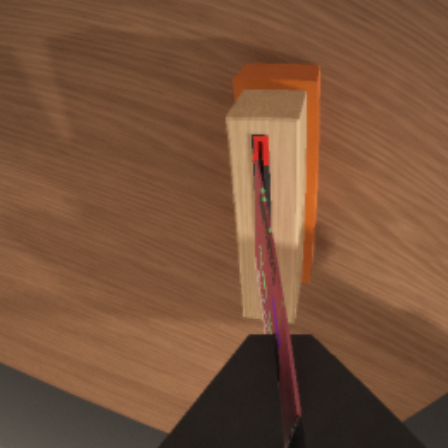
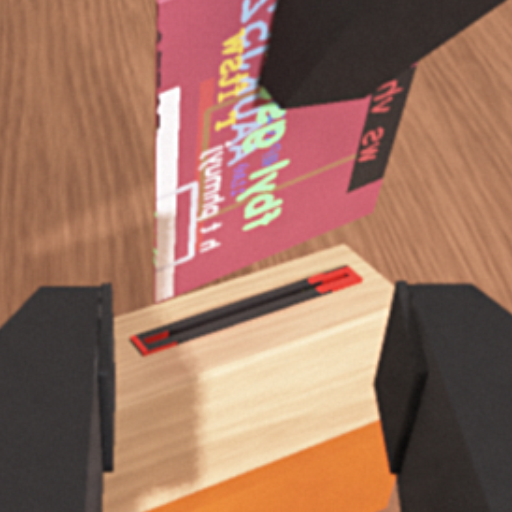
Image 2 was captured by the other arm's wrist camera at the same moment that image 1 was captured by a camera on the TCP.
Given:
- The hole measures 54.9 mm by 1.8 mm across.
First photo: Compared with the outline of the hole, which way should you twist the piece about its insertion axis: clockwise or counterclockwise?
Twist it counterclockwise.
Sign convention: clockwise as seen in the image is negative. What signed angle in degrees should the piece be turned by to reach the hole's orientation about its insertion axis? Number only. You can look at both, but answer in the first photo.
2.9
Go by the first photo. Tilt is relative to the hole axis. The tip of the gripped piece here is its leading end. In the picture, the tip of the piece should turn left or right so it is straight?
right
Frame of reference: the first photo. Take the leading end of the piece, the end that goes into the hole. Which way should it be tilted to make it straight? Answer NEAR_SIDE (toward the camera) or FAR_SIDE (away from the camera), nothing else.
FAR_SIDE
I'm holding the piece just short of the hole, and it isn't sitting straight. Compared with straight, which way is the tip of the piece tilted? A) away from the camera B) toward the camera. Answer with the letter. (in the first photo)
B
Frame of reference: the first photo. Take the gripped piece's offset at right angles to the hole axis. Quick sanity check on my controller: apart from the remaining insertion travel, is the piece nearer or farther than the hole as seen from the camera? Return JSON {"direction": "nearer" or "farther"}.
{"direction": "nearer"}
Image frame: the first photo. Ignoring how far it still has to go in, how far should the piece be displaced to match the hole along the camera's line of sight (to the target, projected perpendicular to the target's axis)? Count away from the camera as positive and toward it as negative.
+2 mm
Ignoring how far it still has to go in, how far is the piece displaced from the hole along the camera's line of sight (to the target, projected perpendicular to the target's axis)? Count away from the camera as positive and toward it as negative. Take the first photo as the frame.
-2 mm
